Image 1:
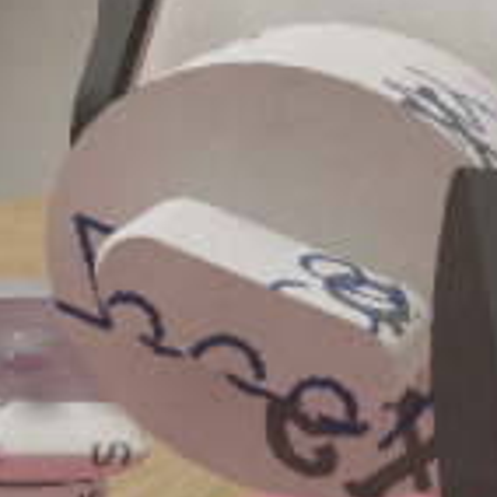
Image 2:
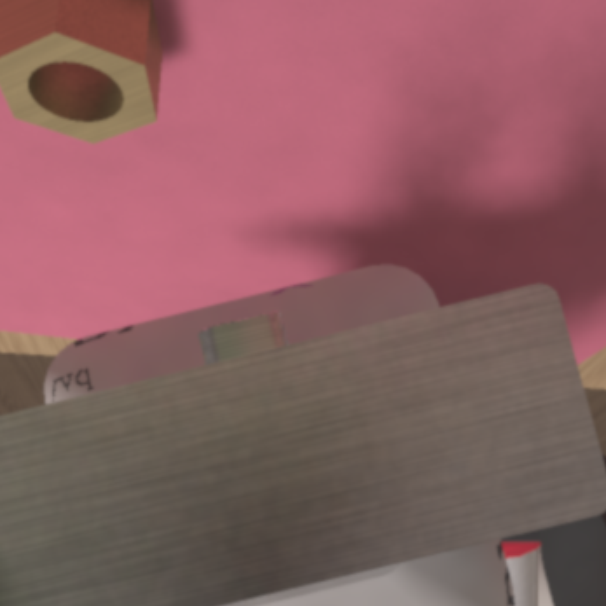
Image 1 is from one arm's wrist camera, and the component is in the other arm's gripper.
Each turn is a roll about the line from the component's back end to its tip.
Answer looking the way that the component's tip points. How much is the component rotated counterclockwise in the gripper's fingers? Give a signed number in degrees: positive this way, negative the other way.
+17.4
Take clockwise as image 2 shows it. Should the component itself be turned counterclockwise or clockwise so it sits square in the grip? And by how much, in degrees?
17.4° clockwise
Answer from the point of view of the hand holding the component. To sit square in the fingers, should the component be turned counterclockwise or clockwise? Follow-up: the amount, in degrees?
17.4° clockwise
